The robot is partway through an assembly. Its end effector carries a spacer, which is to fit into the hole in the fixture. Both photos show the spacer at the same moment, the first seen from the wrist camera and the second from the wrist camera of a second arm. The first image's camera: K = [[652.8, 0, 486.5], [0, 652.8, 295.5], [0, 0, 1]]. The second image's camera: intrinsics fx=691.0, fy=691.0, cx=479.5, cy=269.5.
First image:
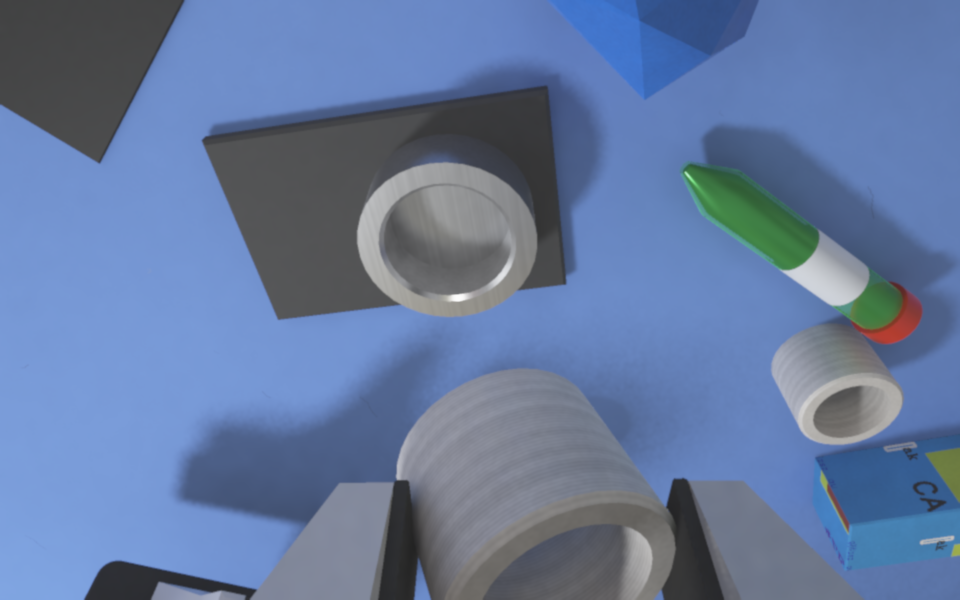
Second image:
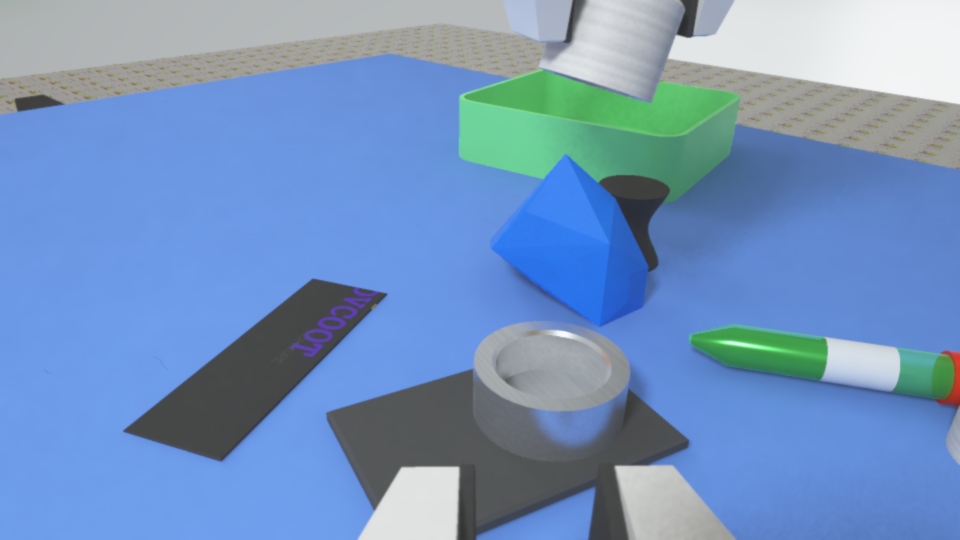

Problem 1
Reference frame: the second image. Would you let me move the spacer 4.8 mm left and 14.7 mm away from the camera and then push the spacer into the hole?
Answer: No. That move goes the wrong way. Swing the spacer's tail end 14° left and 14° towards the camera, pivoting on its leading end. Move the spacer 4.8 mm left and 14.7 mm towards the camera. Then push it straight in.
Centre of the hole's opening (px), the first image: [447, 245]
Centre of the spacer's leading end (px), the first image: [498, 454]
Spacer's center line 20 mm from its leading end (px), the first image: [555, 569]
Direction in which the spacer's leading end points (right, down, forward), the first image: [-0.32, -0.48, 0.82]
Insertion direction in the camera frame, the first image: [0.00, -0.58, 0.81]
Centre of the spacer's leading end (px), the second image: [594, 85]
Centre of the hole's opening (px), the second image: [551, 361]
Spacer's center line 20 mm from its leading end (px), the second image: [621, 3]
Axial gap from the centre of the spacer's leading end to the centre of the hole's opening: 74.5 mm
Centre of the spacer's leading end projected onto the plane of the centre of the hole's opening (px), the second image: [570, 335]
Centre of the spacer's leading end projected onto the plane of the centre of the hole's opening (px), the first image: [493, 207]
